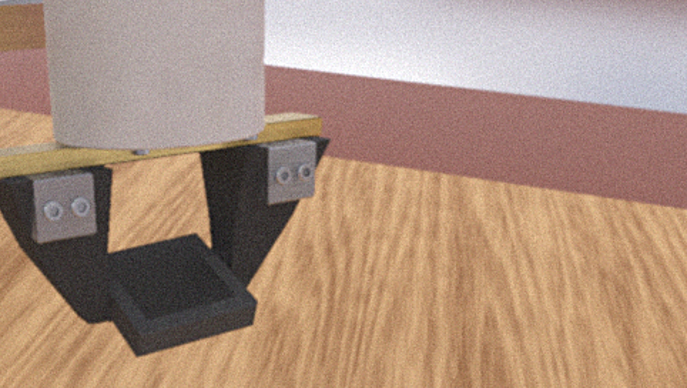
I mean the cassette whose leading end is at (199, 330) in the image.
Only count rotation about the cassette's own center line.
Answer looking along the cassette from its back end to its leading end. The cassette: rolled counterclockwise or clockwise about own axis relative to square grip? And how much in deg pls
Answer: 3 degrees clockwise
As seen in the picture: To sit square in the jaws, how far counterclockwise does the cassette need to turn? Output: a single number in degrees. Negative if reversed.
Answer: -3
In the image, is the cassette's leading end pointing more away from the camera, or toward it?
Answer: toward
